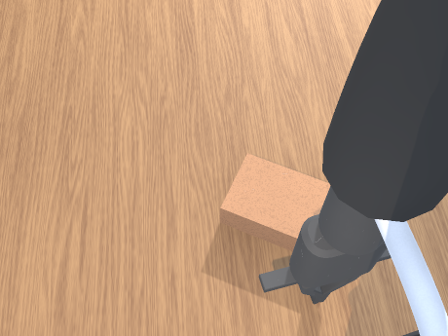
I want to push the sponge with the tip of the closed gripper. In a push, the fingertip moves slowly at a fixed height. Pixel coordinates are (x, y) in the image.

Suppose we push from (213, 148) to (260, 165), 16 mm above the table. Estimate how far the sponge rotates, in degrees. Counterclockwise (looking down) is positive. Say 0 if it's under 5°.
-12

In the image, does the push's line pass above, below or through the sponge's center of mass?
Above it

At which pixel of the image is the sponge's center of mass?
(283, 206)

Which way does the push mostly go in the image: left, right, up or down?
right
